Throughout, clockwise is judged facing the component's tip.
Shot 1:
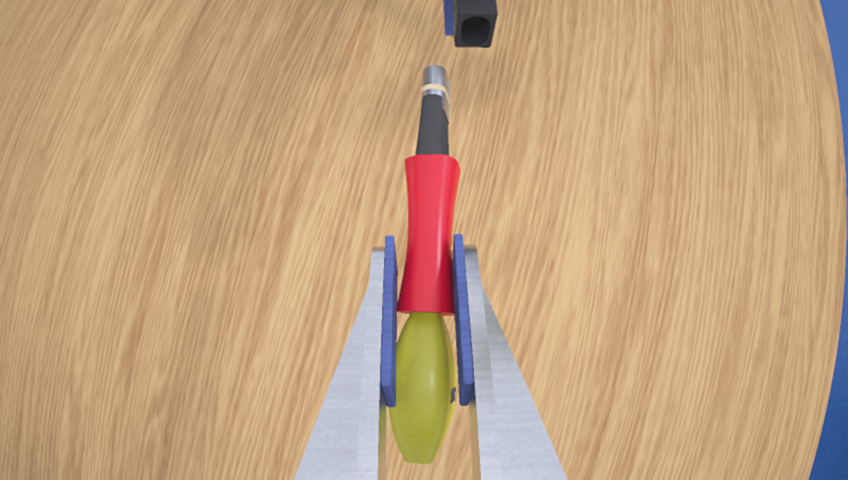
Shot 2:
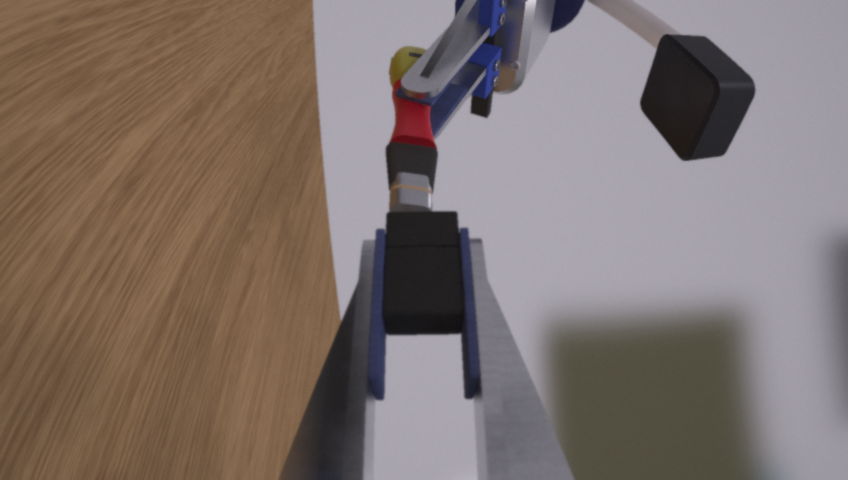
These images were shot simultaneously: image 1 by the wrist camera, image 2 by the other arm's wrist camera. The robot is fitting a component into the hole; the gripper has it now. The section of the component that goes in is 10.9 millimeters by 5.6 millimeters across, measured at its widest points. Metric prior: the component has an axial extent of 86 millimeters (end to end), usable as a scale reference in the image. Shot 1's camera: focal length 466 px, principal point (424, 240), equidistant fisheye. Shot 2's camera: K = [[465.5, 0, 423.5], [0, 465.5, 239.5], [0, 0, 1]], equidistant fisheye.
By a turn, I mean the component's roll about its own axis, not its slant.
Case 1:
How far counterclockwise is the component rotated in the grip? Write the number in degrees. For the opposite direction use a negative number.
-11.1
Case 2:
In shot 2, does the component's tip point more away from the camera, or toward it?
Toward
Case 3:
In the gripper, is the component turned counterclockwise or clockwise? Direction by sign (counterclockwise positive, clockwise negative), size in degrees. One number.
-11.1
